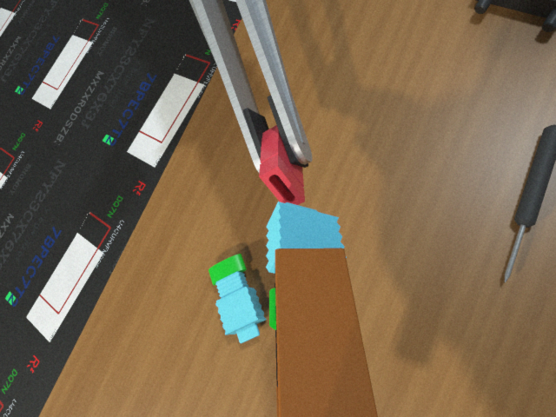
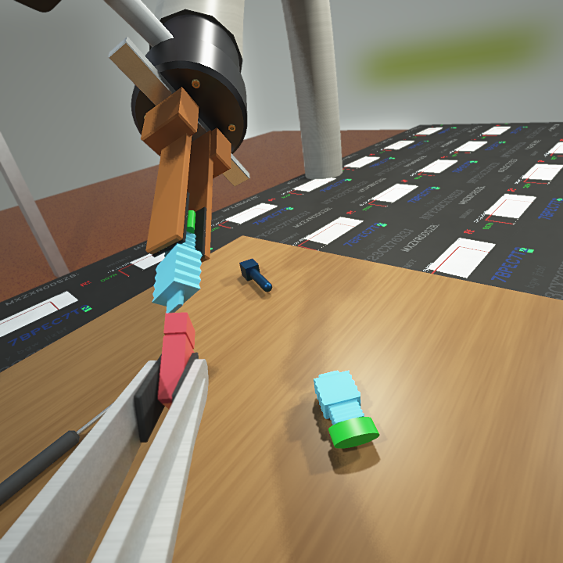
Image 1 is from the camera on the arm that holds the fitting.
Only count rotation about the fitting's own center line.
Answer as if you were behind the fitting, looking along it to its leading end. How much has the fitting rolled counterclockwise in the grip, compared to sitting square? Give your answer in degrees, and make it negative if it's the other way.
-19
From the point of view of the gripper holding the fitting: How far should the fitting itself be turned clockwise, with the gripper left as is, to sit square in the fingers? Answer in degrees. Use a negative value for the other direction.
-19
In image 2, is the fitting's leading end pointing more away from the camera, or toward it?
toward
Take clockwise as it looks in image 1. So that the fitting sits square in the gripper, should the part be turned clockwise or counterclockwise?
counterclockwise
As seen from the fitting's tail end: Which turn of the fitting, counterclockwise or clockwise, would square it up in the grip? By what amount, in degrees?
counterclockwise, 19 deg
